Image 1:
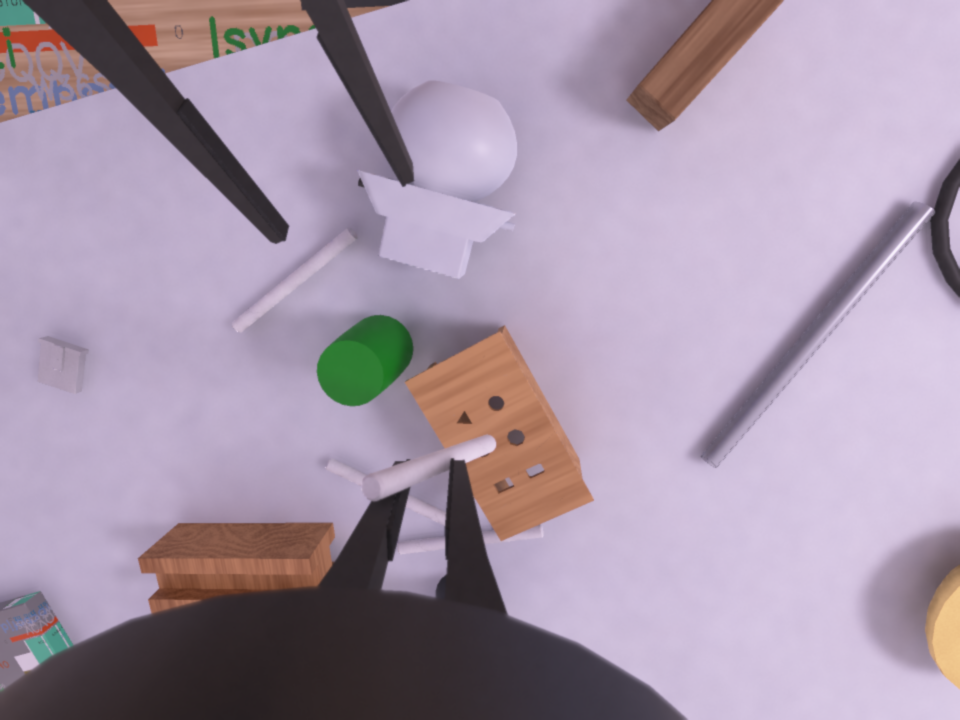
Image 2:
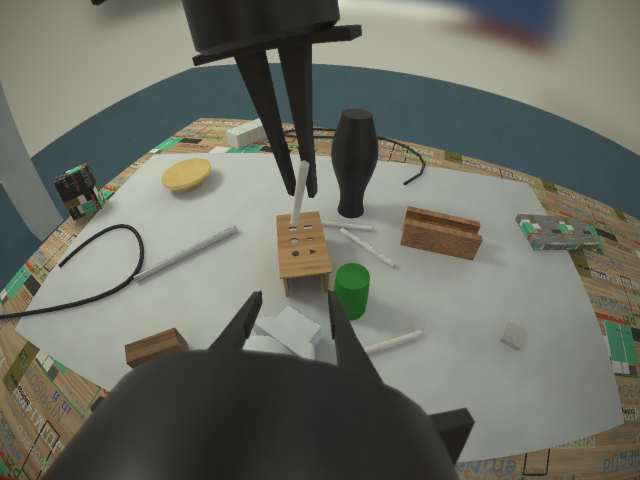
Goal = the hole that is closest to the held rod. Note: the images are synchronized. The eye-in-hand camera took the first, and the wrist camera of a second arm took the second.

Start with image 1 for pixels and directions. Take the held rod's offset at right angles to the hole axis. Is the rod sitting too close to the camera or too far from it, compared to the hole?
Too far
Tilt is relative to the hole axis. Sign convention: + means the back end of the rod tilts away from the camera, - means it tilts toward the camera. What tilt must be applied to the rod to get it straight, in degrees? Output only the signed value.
+11
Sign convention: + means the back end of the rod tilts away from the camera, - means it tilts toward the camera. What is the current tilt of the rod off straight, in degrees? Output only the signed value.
-11
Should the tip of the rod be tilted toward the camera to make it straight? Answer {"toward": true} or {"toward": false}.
{"toward": true}
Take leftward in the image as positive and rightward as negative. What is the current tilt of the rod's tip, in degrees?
-18°
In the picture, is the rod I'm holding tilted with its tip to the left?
No
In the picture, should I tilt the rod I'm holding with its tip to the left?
Yes
